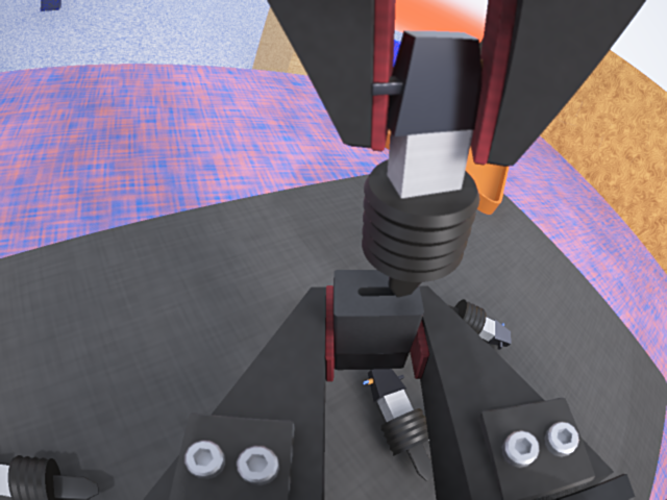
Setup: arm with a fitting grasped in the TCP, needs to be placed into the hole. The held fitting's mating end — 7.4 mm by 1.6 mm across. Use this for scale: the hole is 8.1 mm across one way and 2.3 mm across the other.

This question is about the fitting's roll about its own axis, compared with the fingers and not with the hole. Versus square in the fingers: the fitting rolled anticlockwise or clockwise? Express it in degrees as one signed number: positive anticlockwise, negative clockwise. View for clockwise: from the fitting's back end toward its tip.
25.7

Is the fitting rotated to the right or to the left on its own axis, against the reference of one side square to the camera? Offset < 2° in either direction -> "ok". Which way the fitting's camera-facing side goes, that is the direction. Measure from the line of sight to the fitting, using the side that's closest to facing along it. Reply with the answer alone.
right

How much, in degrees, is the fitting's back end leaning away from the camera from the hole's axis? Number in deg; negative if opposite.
-0.5

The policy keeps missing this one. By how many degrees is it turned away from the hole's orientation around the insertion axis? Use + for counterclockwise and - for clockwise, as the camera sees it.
12.9°

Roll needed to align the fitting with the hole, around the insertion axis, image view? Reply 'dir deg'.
cw 12.9

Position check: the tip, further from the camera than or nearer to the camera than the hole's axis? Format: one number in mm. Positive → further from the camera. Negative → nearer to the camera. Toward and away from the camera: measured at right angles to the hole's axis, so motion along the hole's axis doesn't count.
-0.2
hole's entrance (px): [377, 291]
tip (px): [403, 294]
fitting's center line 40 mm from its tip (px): [435, 100]
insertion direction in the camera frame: [0.00, 0.72, 0.69]
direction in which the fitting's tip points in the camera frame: [0.03, 0.72, 0.69]
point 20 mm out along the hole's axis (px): [388, 215]
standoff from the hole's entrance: 0.9 mm
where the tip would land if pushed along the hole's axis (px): [403, 297]
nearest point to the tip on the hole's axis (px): [378, 288]
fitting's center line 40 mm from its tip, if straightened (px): [443, 100]
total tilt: 1.6°
